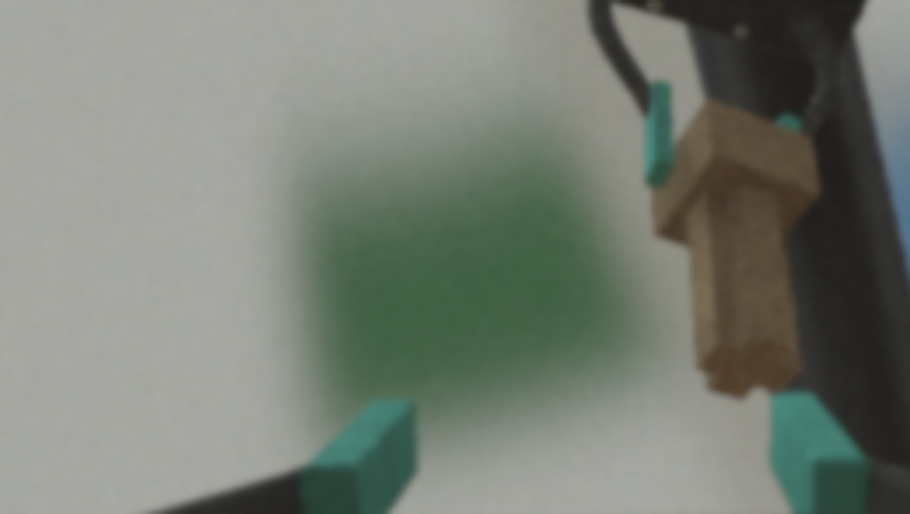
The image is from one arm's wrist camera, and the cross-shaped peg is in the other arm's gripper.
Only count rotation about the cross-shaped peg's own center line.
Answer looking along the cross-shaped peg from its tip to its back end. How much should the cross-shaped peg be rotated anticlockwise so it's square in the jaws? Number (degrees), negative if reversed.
7
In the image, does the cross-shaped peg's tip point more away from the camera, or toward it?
Toward
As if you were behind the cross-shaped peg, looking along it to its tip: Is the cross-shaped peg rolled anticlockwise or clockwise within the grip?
Anticlockwise
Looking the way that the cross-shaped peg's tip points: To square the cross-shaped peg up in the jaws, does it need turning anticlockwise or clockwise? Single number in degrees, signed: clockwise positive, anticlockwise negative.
7
